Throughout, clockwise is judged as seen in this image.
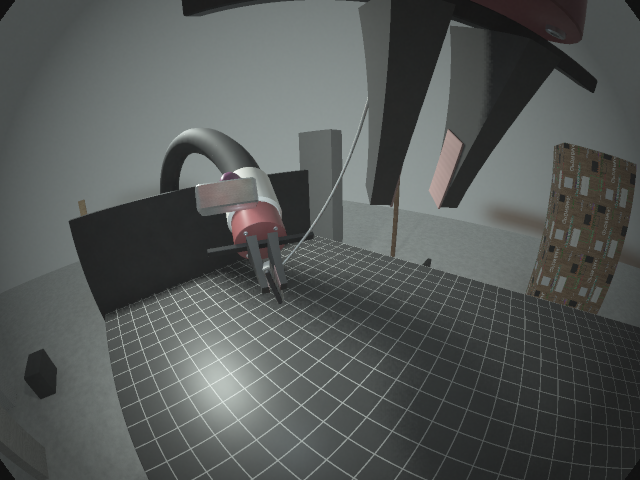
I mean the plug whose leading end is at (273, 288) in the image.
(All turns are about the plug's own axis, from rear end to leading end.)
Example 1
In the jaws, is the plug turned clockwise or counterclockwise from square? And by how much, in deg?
13° counterclockwise

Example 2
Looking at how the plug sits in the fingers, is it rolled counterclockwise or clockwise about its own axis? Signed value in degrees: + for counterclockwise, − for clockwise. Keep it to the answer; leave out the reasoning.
13
